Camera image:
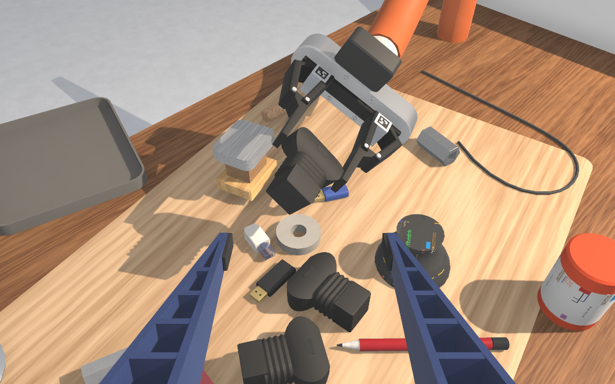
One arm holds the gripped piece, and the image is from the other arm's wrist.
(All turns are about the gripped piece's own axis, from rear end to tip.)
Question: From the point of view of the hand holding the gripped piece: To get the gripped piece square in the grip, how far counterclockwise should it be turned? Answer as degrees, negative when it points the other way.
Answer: -12
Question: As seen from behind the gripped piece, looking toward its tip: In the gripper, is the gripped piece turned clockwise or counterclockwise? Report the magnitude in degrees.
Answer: 12 deg counterclockwise
